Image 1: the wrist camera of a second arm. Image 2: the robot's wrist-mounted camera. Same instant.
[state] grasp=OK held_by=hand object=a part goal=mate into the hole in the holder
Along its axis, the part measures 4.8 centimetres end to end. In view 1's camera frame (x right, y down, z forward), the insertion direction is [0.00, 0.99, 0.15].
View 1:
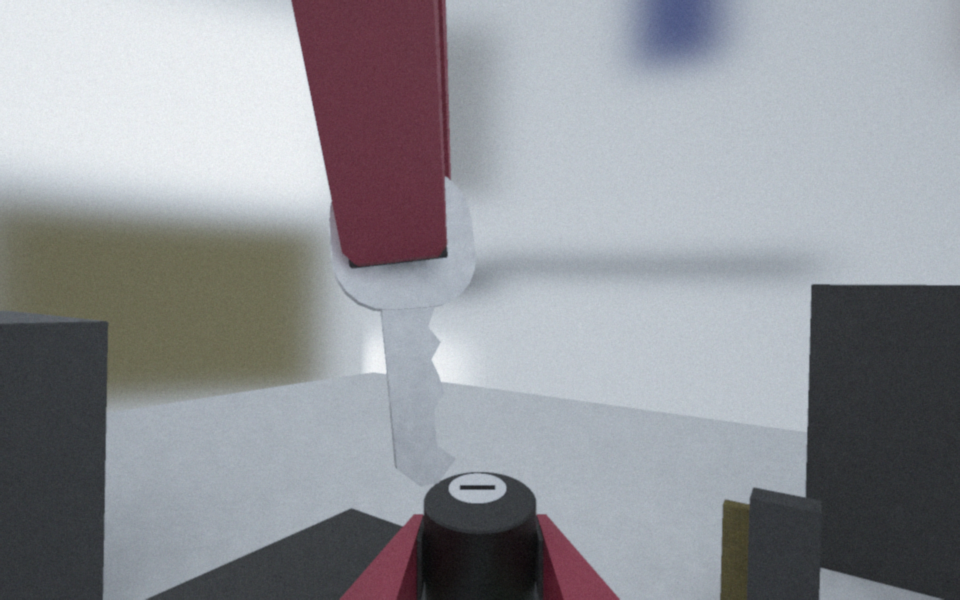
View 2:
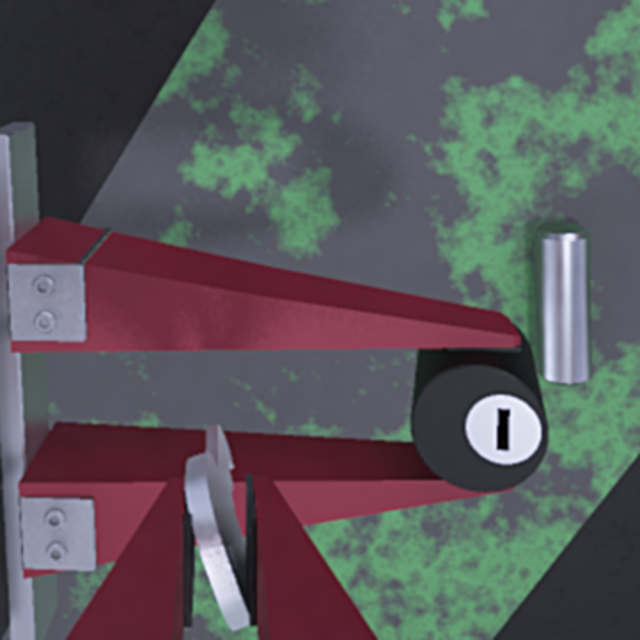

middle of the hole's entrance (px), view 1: (477, 487)
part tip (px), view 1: (427, 483)
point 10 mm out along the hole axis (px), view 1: (477, 451)
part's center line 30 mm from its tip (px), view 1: (408, 284)
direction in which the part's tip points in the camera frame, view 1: [0.11, 0.99, -0.11]
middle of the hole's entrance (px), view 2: (503, 429)
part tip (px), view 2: (220, 441)
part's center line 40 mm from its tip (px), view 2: (221, 546)
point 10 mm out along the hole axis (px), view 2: (505, 453)
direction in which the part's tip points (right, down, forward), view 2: [-0.02, -0.01, 1.00]
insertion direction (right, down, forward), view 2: [0.24, -0.13, 0.96]
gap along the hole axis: 30.0 mm
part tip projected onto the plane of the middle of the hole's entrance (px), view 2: (254, 376)

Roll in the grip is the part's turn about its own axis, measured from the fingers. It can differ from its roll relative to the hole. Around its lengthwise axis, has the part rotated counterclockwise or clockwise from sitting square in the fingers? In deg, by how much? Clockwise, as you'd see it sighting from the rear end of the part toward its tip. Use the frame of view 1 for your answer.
counterclockwise, 19.3 deg

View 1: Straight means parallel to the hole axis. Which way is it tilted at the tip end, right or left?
right

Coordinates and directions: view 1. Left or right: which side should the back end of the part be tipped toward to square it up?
Right

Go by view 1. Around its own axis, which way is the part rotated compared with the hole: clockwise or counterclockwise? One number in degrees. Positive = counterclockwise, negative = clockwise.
19.1

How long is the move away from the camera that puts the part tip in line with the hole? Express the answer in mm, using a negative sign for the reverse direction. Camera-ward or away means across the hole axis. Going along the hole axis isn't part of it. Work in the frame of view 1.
52.8

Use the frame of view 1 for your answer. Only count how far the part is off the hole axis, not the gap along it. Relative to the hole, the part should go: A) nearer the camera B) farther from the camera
B

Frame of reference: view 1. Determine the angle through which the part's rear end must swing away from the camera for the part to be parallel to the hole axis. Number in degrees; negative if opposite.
-15.2

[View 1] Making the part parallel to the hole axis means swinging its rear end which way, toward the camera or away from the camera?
toward

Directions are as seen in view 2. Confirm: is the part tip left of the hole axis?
yes

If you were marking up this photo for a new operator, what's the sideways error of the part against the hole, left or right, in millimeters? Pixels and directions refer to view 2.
Left, 53.6 mm

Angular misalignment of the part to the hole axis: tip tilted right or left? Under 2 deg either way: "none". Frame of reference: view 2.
left

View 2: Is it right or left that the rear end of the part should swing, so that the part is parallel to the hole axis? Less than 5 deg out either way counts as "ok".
left
